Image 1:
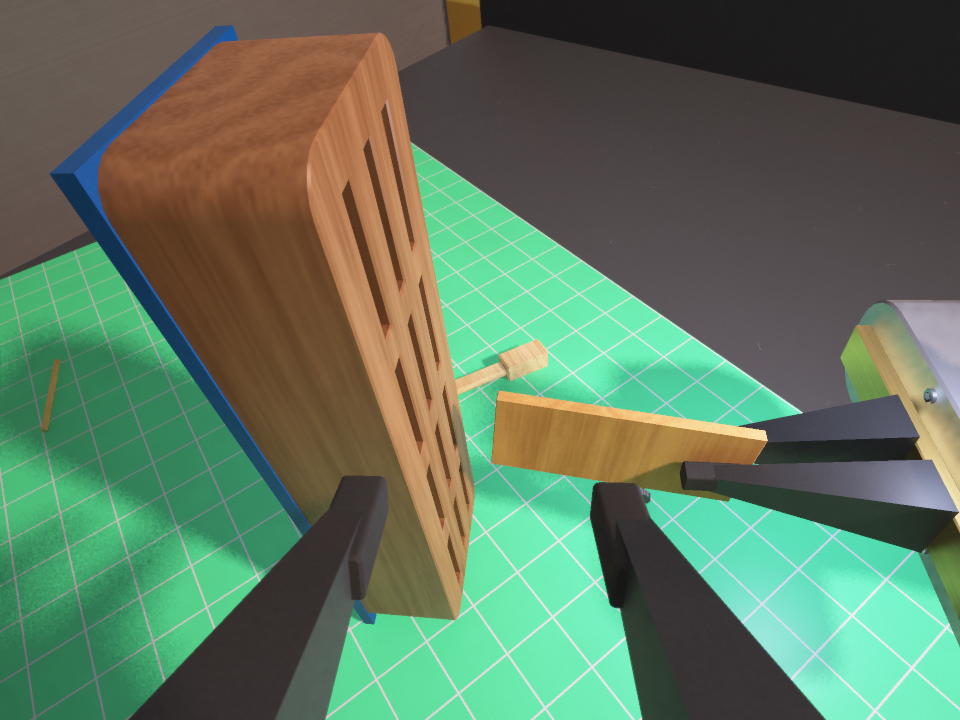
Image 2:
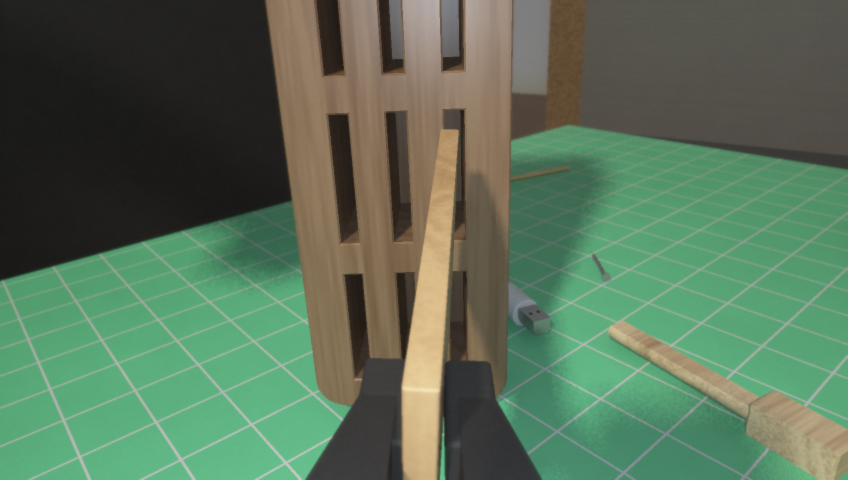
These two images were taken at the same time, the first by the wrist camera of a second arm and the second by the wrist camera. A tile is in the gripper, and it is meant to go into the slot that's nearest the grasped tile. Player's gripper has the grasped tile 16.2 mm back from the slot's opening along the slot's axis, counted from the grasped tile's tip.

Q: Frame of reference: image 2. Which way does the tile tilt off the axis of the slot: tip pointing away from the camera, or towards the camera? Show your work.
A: If it were straight, the tile would be seen about 19° from end-on
It's seen about 26° from end-on
Its back end leans 26 - 19 = 7° away from the camera, so its tip points towards the camera
=> towards
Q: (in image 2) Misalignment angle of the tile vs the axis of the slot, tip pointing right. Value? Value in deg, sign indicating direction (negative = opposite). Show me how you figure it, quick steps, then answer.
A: Tip at (447, 198)
50 mm back along its center line: (436, 316)
If it were straight, that would be at (452, 289)
The difference has a component of 18.2 px left
At about 5.51 px/mm, that's 18.2 / 5.51 = 3.3 mm
Its back end leans asin(3.3 / 50) = 4° that way, so its tip points right
=> 4
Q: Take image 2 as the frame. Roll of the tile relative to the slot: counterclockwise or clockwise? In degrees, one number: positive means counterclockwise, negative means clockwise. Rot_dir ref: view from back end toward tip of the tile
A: -3
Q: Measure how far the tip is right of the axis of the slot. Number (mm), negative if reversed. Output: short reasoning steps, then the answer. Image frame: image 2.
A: Tip at (447, 198), slot at (455, 178)
Gap along the axis ≈ 16.2 mm
Pushed straight in, it lands at (446, 179)
Its miss has a component of 9.3 px left
Scale that way ≈ 3.55 px/mm
Offset = 9.3 / 3.55 = 2.6 mm
=> -2.6
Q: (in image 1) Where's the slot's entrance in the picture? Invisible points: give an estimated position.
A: (451, 421)
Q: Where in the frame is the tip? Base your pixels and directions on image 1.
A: (494, 428)
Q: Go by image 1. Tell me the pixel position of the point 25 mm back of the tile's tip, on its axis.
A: (563, 439)
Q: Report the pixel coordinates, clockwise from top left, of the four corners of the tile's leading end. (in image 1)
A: (498, 390), (492, 454), (491, 463), (496, 399)
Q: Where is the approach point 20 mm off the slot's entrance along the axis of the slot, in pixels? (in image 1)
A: (505, 423)
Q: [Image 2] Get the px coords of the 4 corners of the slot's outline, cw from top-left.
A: (444, 110), (464, 110), (466, 240), (447, 241)
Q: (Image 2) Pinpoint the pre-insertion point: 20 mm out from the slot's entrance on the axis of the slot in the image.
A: (458, 202)
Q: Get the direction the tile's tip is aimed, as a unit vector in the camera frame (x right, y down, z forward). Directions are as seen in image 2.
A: [0.08, -0.49, 0.87]
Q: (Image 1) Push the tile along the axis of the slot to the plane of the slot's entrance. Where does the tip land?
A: (450, 427)
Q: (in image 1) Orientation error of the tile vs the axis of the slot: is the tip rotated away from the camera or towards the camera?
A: towards
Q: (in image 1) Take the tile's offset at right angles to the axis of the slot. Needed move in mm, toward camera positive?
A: -1.3 mm
